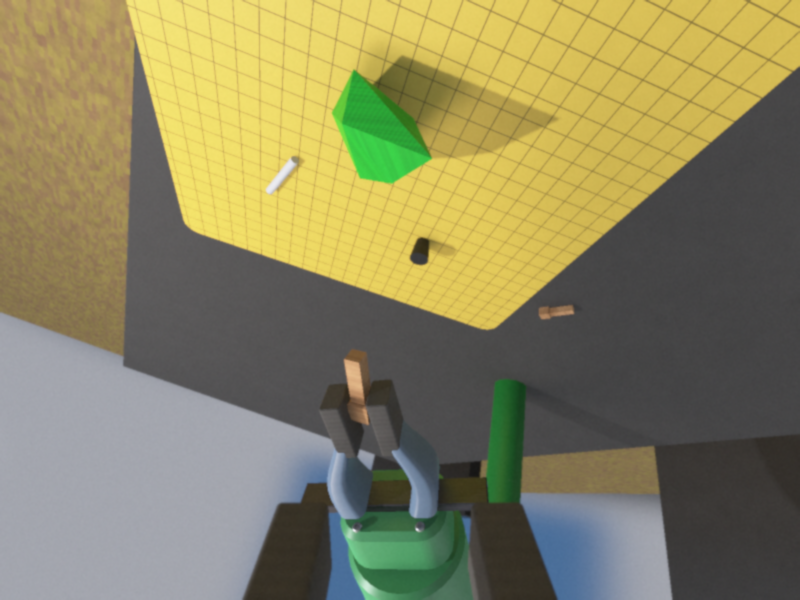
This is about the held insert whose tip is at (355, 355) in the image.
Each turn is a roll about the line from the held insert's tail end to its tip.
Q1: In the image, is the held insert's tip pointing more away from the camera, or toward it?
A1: toward
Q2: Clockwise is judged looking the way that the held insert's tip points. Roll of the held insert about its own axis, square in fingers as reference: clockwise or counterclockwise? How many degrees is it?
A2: counterclockwise, 16°
